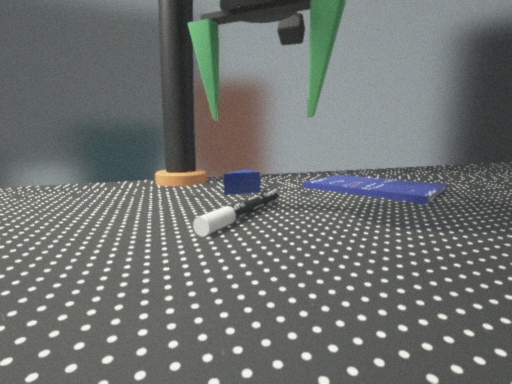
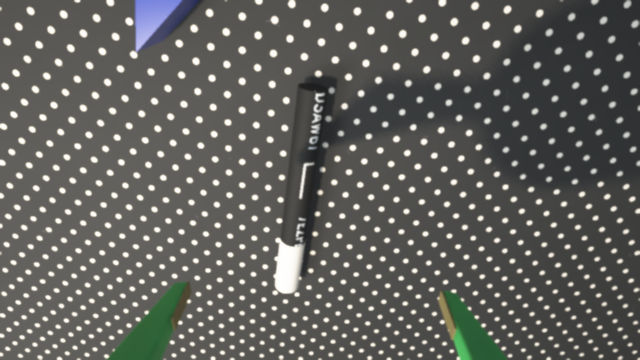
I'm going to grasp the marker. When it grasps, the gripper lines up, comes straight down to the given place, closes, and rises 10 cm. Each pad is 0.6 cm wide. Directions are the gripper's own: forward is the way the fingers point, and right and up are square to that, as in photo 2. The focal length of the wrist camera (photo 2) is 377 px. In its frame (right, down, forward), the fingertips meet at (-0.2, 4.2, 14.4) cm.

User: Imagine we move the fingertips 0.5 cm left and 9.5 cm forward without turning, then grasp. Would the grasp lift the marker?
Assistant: Yes.
